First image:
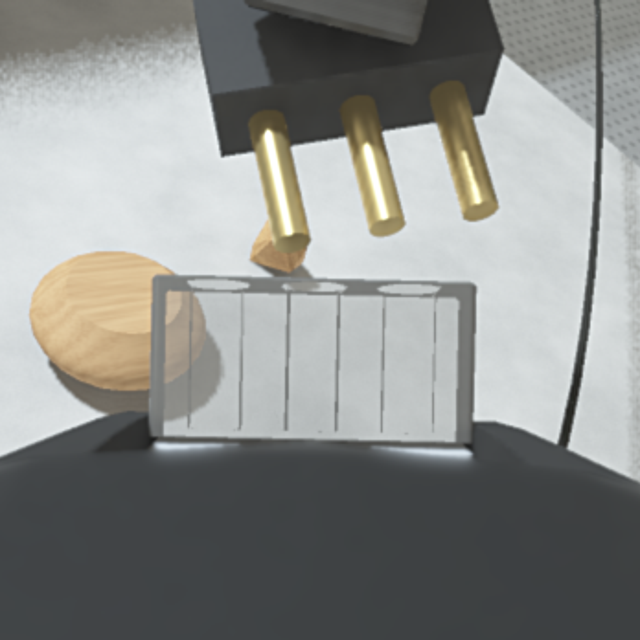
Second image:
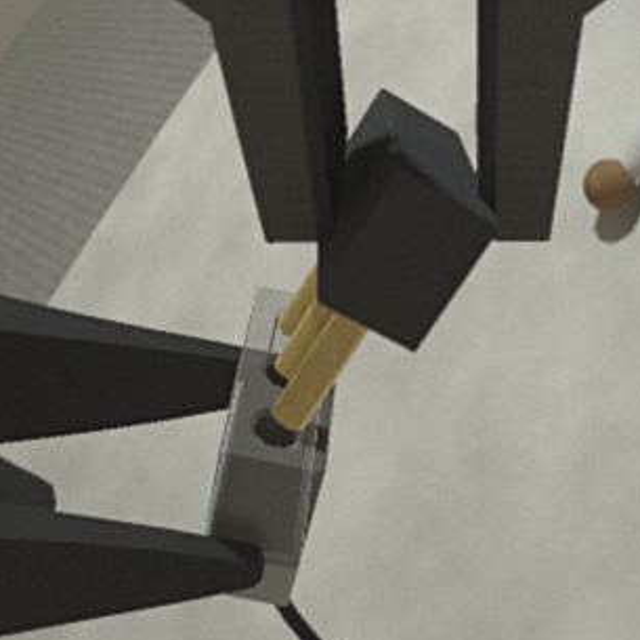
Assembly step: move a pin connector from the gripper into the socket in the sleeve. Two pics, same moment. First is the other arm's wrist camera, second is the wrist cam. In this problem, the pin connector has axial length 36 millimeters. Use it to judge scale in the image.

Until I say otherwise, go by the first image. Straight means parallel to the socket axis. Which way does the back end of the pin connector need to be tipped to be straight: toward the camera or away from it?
The back end needs to be tipped toward the camera.
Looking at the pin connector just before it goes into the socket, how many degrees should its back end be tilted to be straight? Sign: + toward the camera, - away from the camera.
+17°
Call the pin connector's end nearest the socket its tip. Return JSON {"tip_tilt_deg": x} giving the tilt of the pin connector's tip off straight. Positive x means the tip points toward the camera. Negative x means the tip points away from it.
{"tip_tilt_deg": 17}
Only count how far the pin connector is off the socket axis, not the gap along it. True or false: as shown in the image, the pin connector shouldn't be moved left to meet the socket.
False
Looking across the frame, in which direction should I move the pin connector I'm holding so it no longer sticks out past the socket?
To the left.
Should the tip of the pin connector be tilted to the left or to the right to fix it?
The tip should be tilted to the left.
